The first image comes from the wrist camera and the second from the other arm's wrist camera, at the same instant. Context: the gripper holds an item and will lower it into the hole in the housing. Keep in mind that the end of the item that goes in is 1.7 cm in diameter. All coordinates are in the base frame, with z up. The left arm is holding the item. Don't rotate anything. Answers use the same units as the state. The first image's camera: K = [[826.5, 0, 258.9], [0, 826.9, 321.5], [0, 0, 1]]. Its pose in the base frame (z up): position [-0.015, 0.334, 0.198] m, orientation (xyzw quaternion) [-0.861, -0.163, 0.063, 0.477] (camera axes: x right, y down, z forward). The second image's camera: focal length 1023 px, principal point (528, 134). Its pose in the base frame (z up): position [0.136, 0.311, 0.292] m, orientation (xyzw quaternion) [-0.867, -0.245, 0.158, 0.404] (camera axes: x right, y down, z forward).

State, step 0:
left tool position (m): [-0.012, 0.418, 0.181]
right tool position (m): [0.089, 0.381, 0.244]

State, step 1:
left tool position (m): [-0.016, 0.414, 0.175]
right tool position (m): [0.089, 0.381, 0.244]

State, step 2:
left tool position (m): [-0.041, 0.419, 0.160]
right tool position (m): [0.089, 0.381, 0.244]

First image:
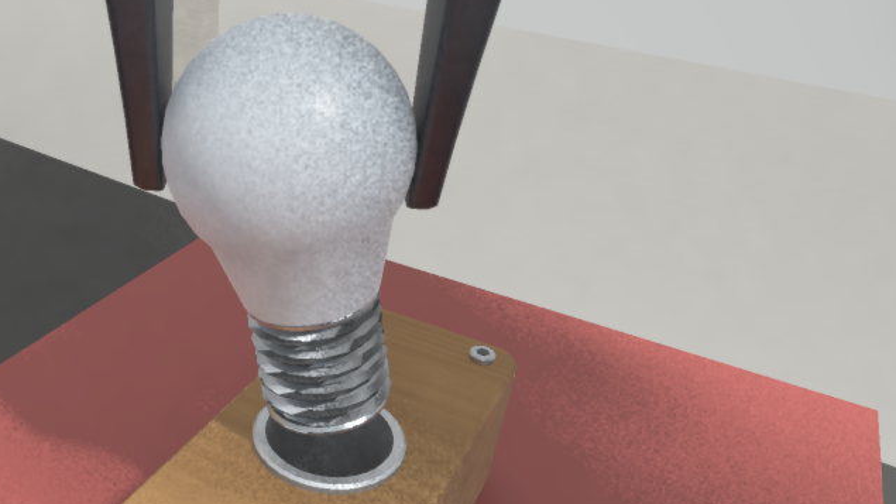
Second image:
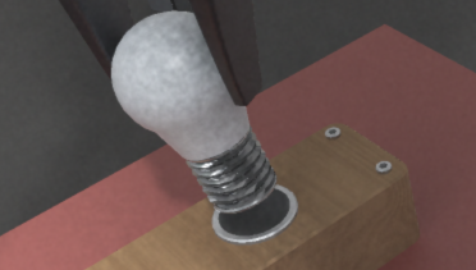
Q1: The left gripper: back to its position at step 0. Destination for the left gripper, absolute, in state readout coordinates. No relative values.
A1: [-0.012, 0.418, 0.181]

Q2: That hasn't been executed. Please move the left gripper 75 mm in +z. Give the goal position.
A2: [-0.041, 0.419, 0.235]
